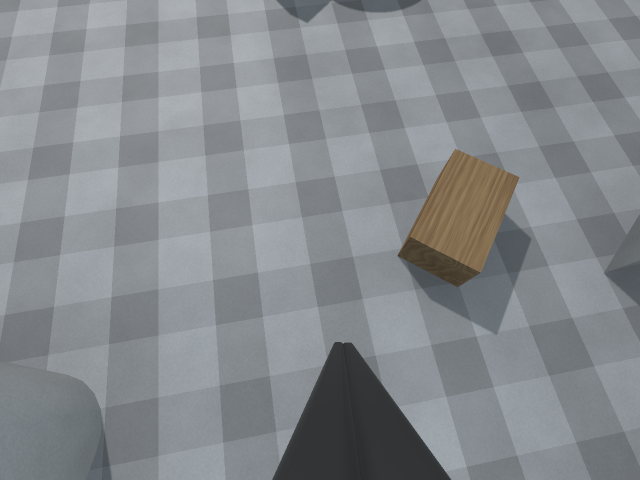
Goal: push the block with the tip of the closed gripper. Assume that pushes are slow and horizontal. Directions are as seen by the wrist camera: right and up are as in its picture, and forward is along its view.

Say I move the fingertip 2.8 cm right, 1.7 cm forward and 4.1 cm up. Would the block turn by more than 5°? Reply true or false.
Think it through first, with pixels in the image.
The push goes from [342, 346] to [404, 237].
In the image, it goes mostly up.
The center of mass is at [456, 217].
The push's line passes left of the center of mass.
Pushing up, left of the center of mass, turns it clockwise.
Answer: true
